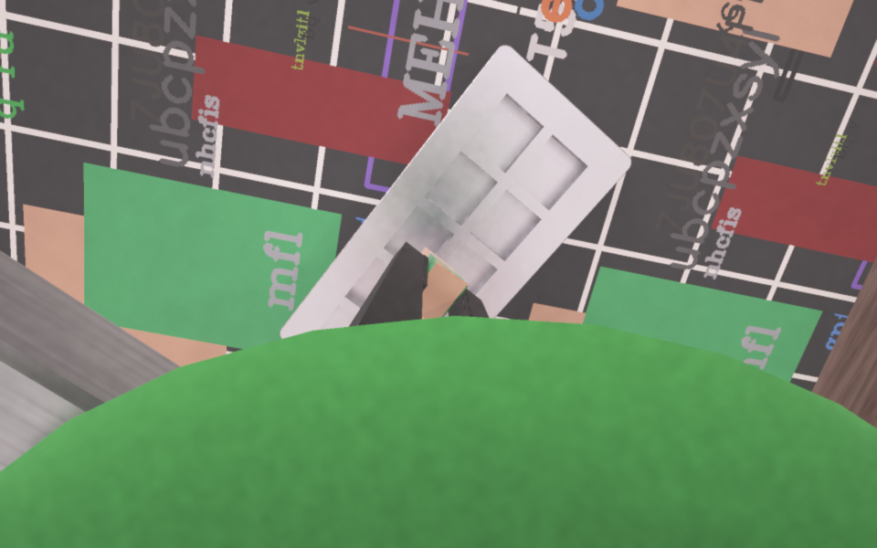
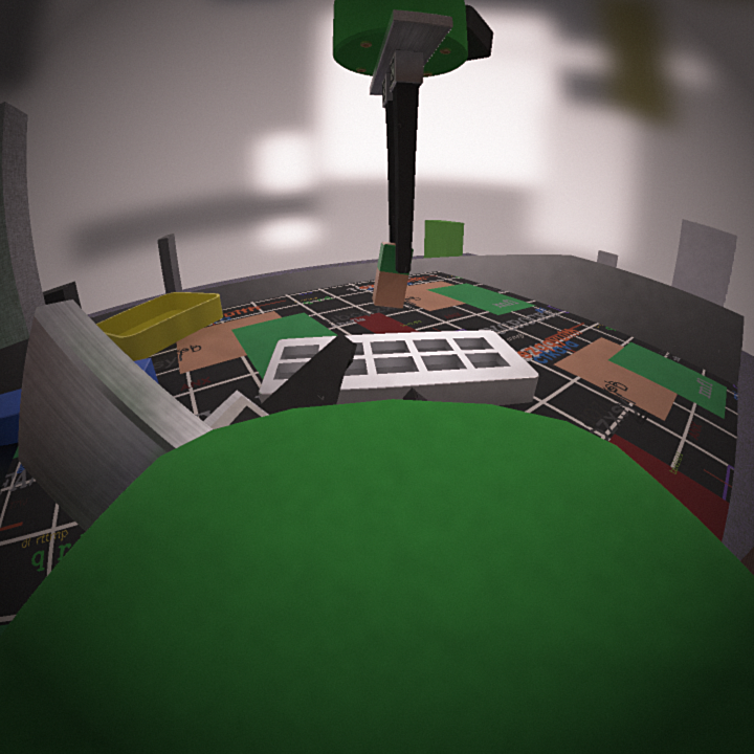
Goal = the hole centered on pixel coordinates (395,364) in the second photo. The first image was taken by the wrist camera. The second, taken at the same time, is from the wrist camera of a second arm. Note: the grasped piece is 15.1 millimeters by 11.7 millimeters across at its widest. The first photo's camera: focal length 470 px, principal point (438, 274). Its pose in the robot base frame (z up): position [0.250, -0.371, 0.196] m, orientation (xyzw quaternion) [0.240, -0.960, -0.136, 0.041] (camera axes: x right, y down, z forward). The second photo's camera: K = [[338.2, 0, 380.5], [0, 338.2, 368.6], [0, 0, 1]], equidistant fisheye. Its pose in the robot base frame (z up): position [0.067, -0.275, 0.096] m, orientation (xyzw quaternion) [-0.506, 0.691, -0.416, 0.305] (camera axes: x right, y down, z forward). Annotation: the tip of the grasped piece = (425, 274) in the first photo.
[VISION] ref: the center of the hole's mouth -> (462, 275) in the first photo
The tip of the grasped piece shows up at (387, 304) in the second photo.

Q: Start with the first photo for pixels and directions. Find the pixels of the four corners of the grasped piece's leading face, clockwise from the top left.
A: (425, 249), (449, 268), (424, 299), (400, 281)

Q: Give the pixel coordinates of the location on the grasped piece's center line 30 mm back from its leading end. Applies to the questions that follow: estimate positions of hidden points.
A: (434, 292)

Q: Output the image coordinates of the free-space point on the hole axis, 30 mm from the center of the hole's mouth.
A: (468, 301)

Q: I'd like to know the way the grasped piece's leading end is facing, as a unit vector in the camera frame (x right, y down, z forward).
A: [-0.11, -0.16, 0.98]

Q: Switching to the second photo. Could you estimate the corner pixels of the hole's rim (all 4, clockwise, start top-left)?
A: (373, 358), (412, 356), (419, 371), (376, 374)

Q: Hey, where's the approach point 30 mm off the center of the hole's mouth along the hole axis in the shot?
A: (396, 309)

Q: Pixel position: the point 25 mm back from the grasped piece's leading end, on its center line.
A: (394, 258)

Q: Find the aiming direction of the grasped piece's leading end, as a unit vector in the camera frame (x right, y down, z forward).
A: [-0.16, 0.88, 0.45]

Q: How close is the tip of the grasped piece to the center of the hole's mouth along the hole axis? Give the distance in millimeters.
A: 27.8 mm

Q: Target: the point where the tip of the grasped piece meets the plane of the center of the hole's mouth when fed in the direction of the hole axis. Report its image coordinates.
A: (386, 351)

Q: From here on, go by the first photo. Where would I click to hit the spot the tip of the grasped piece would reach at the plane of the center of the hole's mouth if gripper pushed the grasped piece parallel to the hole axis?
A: (426, 254)

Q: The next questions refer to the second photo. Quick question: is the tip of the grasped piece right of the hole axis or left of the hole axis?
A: Left

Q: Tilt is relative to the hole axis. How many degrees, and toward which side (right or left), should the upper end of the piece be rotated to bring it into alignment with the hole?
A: 9° to the left

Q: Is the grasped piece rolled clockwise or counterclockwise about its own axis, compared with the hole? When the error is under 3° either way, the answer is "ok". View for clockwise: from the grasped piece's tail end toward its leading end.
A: ok

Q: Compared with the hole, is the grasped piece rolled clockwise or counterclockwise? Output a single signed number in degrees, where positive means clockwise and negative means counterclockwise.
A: 0

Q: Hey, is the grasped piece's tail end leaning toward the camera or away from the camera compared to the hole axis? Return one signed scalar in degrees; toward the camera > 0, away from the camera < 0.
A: -1

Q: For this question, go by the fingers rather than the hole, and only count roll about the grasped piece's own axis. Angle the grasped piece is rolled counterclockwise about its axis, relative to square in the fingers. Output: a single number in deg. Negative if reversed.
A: 0

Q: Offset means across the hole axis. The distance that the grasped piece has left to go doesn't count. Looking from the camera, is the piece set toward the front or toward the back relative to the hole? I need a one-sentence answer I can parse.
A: It is set toward the back.

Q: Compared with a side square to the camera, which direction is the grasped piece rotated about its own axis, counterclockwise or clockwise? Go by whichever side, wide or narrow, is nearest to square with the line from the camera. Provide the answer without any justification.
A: Counterclockwise
